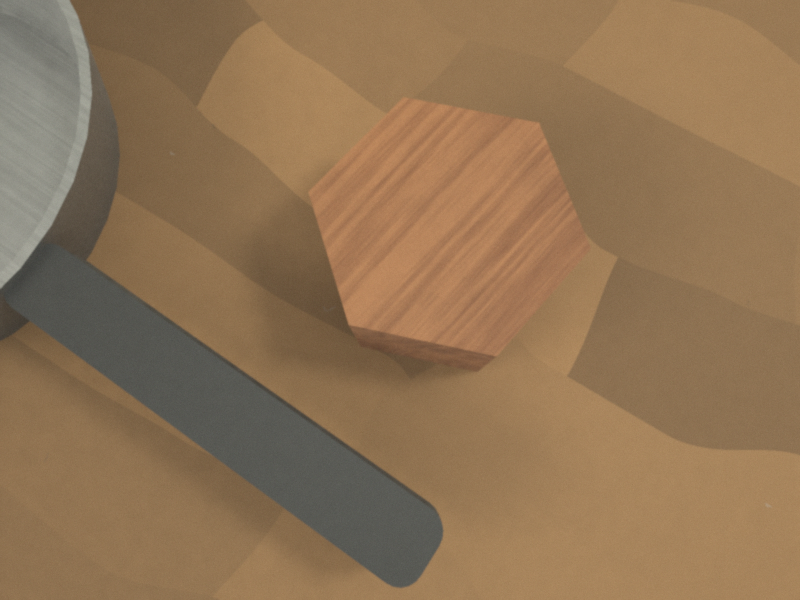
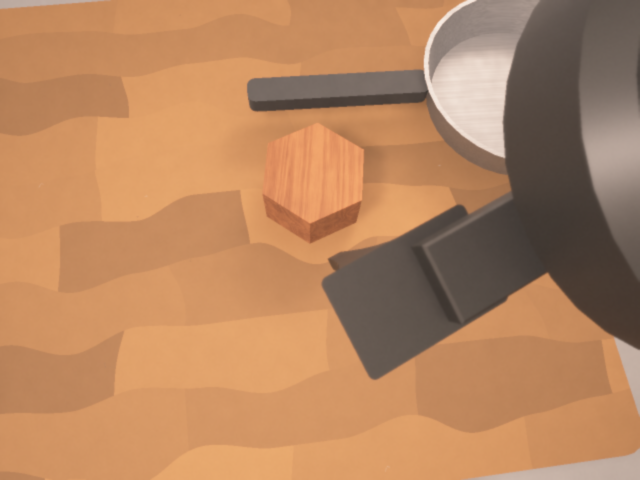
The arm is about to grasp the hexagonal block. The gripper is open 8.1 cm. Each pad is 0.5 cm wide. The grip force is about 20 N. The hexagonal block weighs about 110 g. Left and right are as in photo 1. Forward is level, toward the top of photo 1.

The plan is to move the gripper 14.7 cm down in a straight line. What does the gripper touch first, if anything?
Nothing
